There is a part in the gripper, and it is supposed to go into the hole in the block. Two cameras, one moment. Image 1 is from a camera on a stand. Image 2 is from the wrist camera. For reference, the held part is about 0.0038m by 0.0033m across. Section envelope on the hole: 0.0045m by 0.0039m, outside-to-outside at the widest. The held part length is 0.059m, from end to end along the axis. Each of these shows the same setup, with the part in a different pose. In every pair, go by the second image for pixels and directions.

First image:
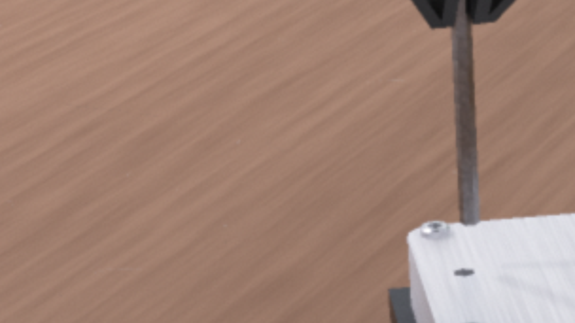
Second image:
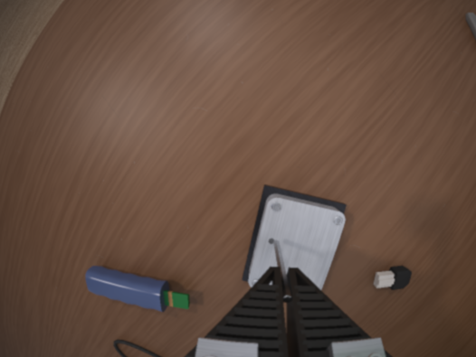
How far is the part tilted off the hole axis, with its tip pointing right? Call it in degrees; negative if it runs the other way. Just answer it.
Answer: 0

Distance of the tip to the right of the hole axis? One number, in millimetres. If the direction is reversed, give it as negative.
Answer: 3

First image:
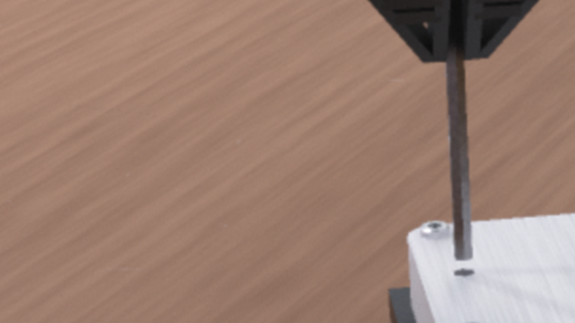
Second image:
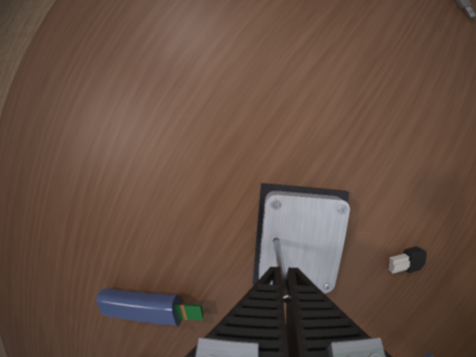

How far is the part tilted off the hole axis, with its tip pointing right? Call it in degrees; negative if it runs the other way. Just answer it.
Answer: 0

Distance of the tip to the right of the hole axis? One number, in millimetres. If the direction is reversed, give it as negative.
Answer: 0

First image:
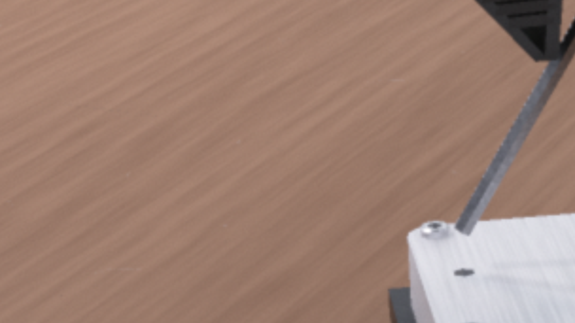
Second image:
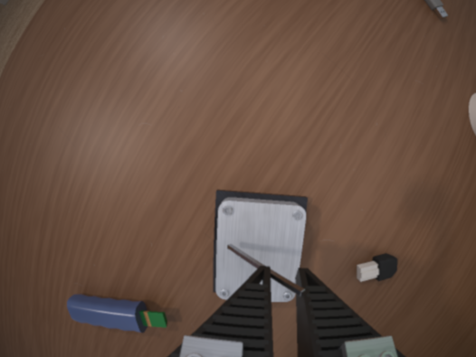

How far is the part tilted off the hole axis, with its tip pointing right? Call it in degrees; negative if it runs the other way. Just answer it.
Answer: -32
